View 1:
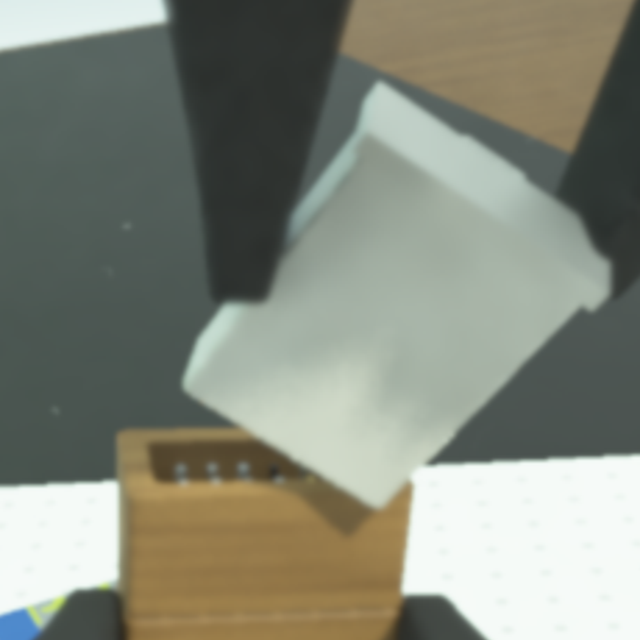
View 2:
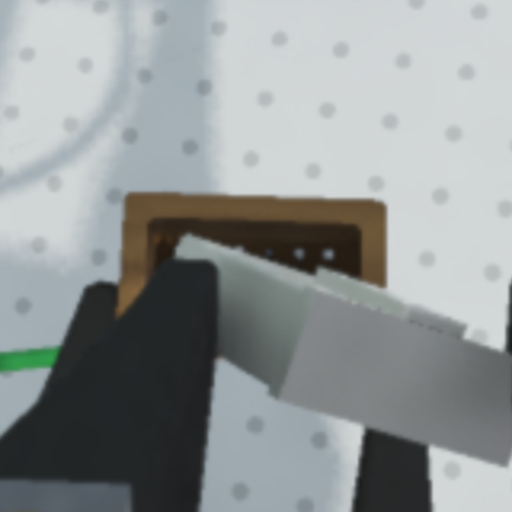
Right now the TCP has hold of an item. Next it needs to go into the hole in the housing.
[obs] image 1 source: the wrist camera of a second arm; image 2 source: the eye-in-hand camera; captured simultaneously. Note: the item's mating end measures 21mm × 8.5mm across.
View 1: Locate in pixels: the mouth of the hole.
(262, 459)
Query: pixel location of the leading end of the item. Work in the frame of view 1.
(288, 424)
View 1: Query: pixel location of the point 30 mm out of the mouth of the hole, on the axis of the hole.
(281, 142)
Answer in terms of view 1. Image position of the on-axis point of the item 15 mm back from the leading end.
(387, 309)
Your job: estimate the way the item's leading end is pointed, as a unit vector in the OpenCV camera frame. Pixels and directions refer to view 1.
[-0.49, 0.60, 0.63]
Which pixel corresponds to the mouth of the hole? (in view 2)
(253, 264)
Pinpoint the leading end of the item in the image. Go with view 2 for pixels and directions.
(262, 306)
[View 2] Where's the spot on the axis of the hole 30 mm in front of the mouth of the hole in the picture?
(246, 201)
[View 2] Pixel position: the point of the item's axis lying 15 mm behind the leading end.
(335, 342)
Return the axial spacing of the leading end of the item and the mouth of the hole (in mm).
6.0
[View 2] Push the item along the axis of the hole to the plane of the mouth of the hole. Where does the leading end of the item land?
(263, 315)
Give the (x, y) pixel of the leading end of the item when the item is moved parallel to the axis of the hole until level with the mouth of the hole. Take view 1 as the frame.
(284, 484)
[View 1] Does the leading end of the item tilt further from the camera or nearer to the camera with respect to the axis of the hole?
further
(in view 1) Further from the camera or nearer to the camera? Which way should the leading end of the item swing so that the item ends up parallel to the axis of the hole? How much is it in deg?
15° nearer
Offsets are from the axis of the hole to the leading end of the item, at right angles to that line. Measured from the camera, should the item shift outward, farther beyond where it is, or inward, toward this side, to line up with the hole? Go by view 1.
Outward
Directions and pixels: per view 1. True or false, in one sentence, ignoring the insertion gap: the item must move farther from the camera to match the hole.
True, it must move farther from the camera.
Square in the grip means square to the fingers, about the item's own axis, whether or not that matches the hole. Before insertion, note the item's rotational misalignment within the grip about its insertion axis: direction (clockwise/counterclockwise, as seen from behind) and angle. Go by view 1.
Clockwise, 20°
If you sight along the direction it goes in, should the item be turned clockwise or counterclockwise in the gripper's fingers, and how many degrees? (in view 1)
Counterclockwise, 20 degrees
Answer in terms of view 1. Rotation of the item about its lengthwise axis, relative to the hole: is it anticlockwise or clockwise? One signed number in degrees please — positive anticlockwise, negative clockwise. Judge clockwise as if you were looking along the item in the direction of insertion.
-15
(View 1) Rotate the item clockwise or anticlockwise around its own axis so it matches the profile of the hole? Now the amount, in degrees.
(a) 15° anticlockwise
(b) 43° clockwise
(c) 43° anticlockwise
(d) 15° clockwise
a
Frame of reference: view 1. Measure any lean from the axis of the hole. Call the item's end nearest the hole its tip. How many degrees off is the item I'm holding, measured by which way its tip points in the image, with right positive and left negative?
-30°
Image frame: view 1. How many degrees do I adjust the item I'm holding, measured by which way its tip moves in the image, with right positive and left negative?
30°
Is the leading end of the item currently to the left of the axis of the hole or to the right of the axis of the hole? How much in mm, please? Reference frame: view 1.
2.2 mm right
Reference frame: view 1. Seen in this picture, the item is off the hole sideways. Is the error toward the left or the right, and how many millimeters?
Toward the right, 2.2 mm
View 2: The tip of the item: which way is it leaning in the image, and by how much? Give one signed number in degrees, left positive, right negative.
25°
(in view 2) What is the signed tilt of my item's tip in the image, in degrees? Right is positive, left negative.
-25°
